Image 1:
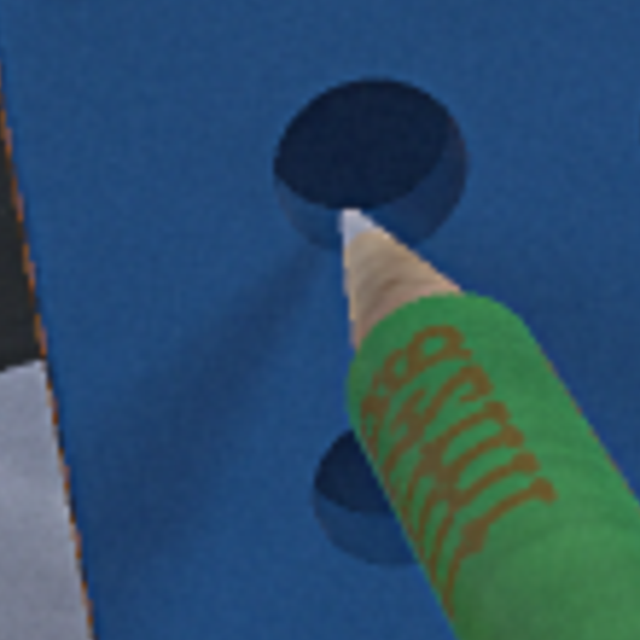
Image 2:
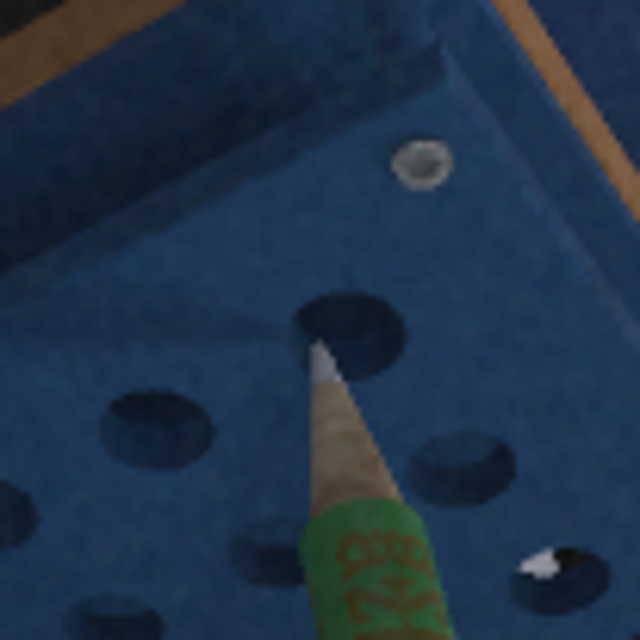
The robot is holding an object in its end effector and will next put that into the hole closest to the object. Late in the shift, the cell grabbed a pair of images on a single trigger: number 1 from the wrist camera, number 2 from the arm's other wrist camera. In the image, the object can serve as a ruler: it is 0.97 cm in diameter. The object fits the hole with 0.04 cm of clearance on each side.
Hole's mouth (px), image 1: x=371, y=169
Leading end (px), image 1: x=349, y=216
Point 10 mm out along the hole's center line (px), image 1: x=400, y=254
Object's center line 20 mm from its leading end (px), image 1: x=434, y=366
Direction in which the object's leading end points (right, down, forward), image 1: [-0.30, -0.49, 0.82]
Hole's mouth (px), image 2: x=346, y=338
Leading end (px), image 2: x=319, y=346
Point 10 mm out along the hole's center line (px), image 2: x=353, y=417
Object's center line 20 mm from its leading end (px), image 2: x=357, y=517
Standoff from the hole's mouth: 1 mm
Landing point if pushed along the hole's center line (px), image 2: x=318, y=335
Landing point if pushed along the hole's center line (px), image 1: x=345, y=204
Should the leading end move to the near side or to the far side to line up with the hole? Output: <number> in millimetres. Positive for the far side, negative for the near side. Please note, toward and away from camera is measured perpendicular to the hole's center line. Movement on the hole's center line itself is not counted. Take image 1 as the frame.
-1
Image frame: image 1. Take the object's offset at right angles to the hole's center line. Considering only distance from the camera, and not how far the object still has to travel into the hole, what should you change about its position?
Move it closer to the camera
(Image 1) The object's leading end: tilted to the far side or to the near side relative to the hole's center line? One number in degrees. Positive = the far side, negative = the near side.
3
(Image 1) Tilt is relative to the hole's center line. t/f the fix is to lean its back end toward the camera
false
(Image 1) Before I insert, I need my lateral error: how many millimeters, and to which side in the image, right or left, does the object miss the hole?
2 mm, left
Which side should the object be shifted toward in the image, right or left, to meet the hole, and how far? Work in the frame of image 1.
Right, 2 mm
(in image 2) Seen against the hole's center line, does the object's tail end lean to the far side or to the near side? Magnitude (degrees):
1° to the far side
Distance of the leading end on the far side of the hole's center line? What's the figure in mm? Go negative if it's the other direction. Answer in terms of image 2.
-1
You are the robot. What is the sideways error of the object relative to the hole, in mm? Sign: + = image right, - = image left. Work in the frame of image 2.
-2 mm
